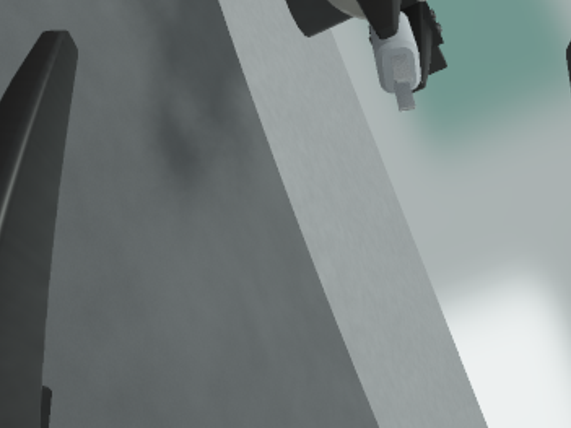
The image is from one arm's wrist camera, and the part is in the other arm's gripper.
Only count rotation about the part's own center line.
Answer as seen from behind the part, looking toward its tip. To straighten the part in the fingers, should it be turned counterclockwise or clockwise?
Clockwise
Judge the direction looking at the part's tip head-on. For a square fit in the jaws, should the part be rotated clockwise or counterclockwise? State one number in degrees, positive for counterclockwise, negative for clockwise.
+17.3
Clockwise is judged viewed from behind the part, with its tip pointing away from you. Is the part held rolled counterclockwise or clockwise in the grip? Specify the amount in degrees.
Counterclockwise, 17.3 degrees
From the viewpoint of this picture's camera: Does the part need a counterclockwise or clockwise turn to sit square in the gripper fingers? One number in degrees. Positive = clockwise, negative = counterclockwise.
-17.3
